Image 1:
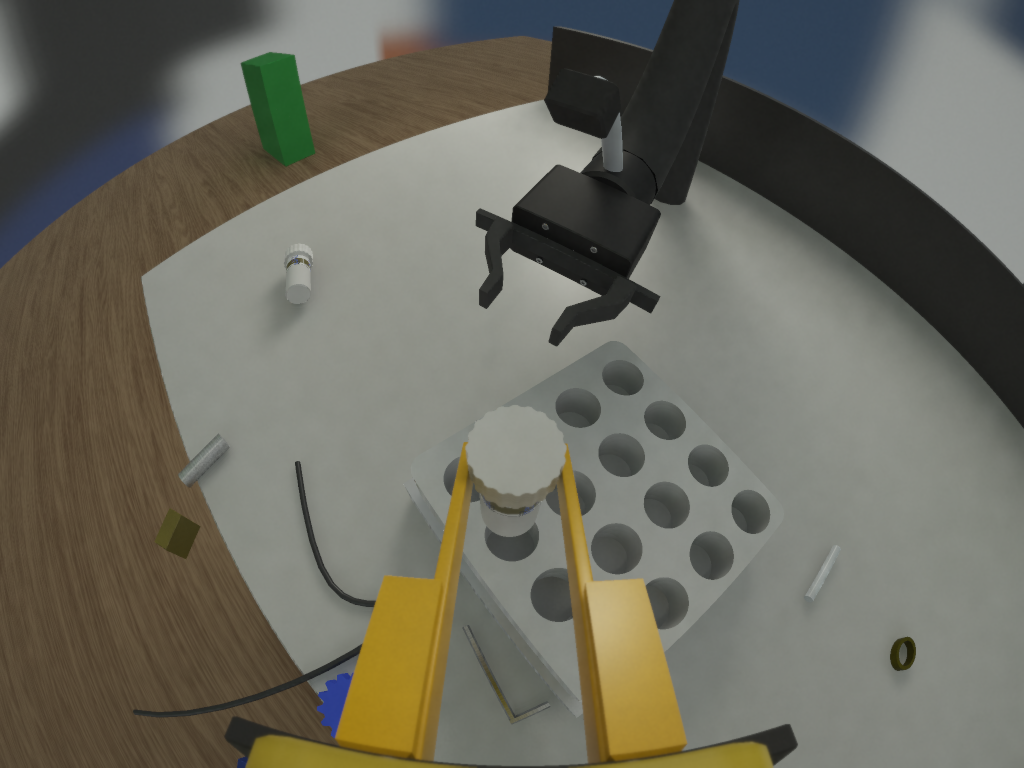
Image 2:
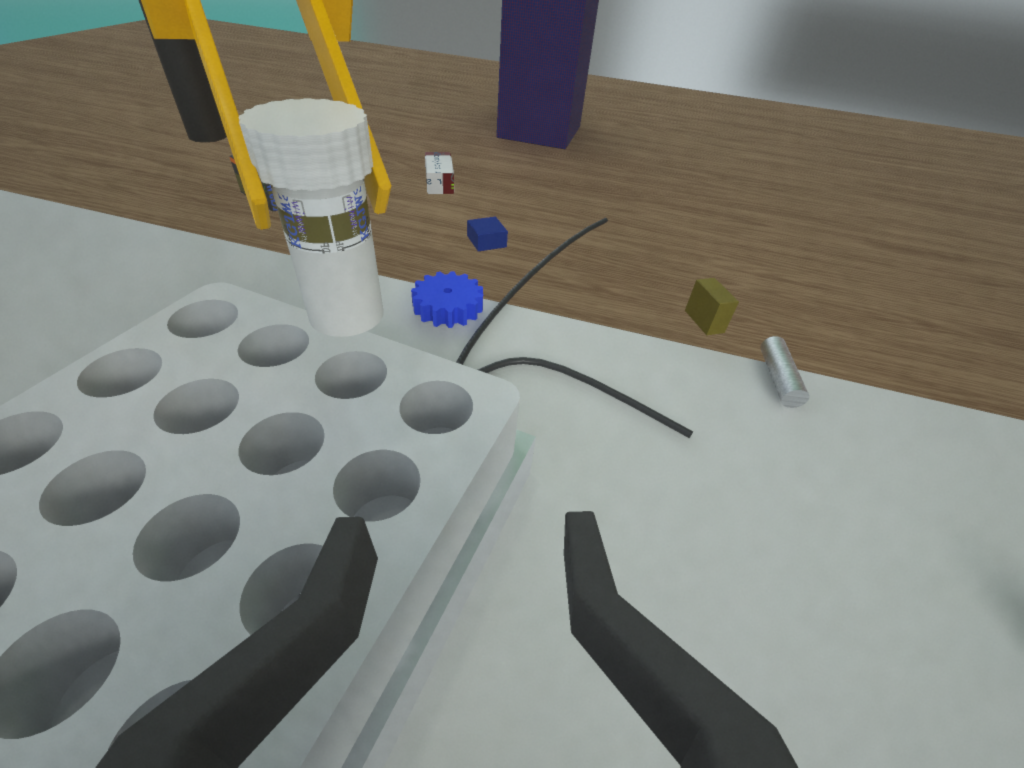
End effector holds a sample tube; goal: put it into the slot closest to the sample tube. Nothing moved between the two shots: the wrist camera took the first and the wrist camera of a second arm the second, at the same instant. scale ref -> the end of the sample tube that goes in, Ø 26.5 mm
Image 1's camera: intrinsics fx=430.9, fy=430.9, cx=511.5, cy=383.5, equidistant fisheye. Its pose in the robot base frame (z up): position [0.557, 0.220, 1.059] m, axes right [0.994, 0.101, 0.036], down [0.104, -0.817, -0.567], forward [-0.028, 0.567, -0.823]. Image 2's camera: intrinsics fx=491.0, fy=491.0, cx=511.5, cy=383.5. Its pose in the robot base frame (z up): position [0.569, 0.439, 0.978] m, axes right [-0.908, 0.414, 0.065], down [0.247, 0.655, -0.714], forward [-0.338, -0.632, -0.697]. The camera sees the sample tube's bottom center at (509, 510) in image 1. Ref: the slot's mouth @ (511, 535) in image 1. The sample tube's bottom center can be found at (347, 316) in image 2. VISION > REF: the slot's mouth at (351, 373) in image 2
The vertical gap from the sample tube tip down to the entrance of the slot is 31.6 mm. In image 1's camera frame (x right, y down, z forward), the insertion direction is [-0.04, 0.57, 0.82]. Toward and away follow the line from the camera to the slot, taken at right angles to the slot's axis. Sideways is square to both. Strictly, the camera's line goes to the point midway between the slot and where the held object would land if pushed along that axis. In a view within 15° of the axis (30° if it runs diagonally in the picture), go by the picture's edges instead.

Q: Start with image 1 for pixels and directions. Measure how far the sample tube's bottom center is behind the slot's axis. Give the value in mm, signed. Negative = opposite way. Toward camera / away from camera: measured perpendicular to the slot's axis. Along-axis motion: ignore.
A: 3.6
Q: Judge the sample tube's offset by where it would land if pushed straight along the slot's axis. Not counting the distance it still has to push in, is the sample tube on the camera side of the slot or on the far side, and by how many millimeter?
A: On the far side, 3.6 mm.
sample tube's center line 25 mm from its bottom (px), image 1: (511, 492)
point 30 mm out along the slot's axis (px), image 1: (514, 519)
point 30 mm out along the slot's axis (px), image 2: (338, 315)
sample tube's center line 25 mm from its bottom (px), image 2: (334, 255)
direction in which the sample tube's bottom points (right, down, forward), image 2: [-0.06, 0.72, 0.70]
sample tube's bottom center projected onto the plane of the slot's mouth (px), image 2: (360, 377)
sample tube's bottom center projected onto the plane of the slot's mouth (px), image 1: (507, 528)
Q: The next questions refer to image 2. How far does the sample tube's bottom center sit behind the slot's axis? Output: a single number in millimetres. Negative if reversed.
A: -3.5
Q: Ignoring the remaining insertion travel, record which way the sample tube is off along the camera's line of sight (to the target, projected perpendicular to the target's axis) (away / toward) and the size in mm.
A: Toward, 3.5 mm
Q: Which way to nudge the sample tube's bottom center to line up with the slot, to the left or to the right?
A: left
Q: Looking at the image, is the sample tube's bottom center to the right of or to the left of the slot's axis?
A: right
